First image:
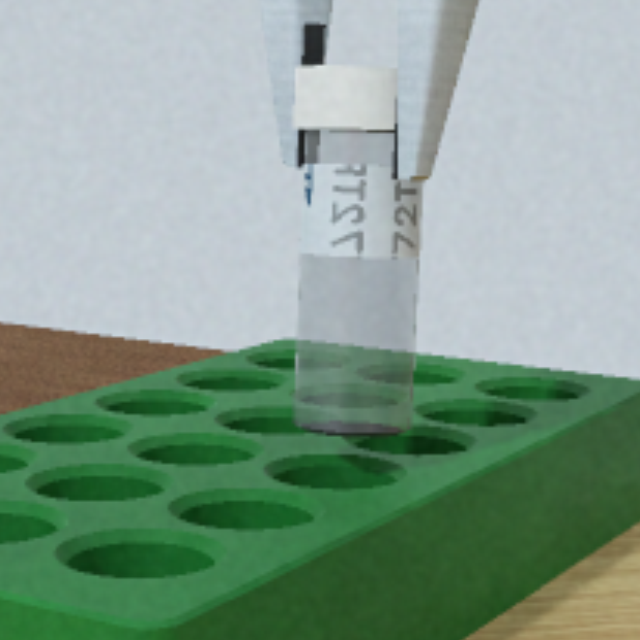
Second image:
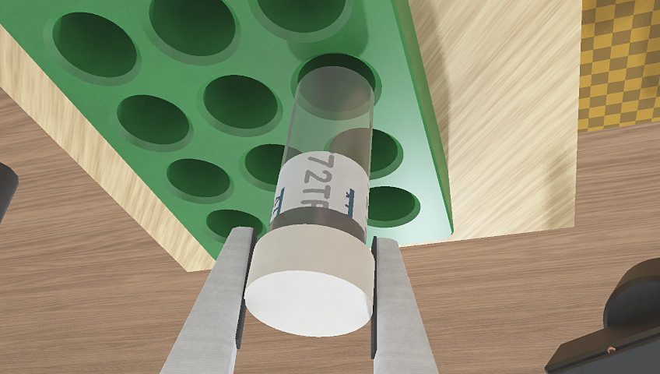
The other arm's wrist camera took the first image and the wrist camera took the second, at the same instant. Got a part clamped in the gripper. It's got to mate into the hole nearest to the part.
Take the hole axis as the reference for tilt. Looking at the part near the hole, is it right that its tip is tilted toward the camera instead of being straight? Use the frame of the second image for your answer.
No
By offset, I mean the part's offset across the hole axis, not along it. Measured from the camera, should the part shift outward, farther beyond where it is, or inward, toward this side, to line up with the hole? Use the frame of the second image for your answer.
Outward
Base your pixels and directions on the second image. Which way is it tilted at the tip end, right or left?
right
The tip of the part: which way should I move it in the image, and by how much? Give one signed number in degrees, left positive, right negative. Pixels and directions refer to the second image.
2°
